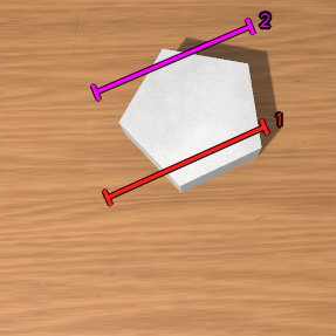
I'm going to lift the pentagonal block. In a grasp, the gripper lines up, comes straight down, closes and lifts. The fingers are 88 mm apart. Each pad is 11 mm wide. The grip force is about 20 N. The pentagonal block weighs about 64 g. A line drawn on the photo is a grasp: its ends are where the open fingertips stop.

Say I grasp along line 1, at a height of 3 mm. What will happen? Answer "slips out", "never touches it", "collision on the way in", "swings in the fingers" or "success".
success
